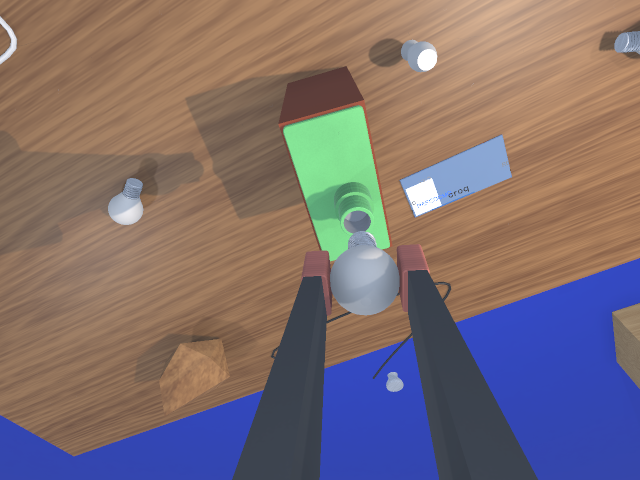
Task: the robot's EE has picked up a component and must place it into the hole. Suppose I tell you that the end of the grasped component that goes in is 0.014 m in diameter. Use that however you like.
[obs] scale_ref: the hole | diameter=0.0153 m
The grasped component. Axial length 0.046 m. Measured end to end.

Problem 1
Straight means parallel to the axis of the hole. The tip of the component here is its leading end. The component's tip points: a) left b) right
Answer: b
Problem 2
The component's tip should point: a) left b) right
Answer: a
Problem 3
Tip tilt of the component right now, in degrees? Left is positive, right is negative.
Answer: -4°
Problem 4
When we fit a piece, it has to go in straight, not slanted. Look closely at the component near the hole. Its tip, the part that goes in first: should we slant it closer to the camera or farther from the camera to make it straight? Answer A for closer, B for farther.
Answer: A
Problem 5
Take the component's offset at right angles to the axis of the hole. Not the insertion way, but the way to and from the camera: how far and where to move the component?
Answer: 4.9 mm farther from the camera
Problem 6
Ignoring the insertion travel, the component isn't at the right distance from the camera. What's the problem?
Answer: It's too close to the camera.
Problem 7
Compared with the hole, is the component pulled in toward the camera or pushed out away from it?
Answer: Pulled in
